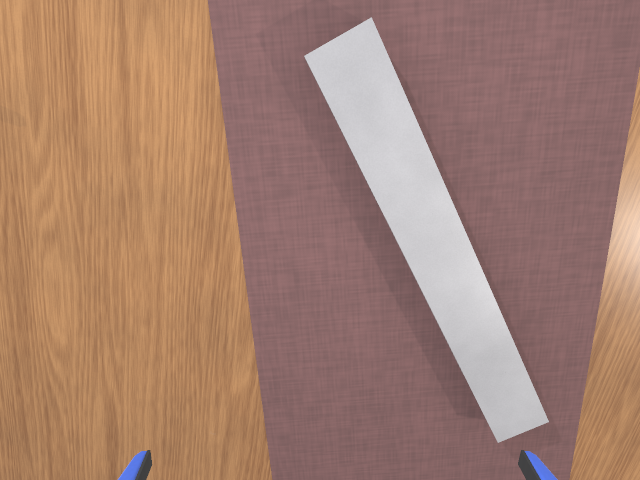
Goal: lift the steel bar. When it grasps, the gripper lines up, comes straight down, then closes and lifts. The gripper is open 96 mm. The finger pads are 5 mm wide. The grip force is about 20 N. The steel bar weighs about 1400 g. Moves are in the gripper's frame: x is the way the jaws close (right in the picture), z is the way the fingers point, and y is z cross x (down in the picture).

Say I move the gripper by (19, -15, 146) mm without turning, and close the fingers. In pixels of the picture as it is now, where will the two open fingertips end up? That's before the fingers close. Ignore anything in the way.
(269, 223) and (442, 226)

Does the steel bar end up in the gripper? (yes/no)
no
